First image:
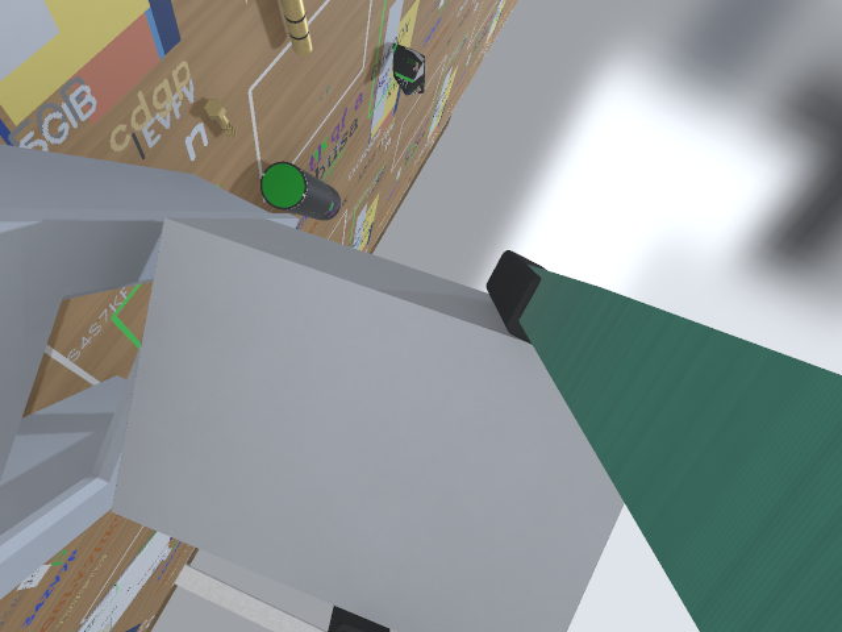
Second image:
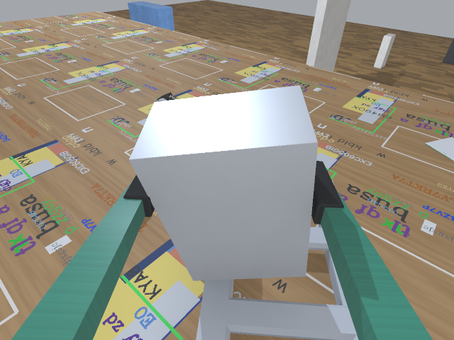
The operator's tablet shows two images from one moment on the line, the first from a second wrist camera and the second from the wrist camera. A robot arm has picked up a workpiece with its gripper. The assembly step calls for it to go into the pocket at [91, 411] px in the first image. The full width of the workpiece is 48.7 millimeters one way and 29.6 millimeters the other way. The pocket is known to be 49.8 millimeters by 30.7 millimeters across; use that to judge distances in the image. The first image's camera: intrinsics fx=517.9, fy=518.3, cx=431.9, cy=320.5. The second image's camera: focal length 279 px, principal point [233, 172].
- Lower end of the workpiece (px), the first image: [195, 351]
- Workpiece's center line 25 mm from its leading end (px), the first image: [324, 399]
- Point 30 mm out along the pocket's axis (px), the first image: [239, 484]
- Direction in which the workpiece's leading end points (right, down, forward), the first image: [-0.94, -0.33, 0.11]
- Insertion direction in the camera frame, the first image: [-0.89, -0.45, -0.03]
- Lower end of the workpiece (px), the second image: [247, 248]
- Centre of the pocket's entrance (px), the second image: [285, 269]
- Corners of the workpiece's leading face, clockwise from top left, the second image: [200, 225], [296, 219], [305, 276], [193, 281]
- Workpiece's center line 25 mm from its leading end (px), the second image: [241, 216]
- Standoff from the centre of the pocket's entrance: 12.9 mm
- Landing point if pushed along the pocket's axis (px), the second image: [246, 264]
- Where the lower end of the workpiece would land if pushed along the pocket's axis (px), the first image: [130, 318]
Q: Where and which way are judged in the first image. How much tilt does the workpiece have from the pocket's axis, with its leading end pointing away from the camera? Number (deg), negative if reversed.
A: 10
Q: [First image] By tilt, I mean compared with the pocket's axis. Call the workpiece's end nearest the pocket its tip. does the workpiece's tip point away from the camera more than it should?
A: yes
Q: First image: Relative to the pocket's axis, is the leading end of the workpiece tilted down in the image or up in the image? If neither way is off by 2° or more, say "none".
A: Down
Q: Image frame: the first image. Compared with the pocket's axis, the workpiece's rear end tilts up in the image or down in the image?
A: Up
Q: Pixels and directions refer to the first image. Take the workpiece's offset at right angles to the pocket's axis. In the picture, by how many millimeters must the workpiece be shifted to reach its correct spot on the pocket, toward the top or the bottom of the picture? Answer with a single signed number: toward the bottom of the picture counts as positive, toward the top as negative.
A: +17.0 mm
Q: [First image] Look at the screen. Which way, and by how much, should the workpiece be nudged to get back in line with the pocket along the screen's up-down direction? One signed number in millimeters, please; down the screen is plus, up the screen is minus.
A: +17.0 mm
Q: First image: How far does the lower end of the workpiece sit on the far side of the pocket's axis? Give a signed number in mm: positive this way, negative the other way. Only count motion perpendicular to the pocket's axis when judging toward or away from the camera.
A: -8.9
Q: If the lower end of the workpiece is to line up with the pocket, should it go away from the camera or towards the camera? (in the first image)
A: Away
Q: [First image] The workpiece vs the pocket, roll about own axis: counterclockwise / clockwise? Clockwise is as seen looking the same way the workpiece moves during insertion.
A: Counterclockwise
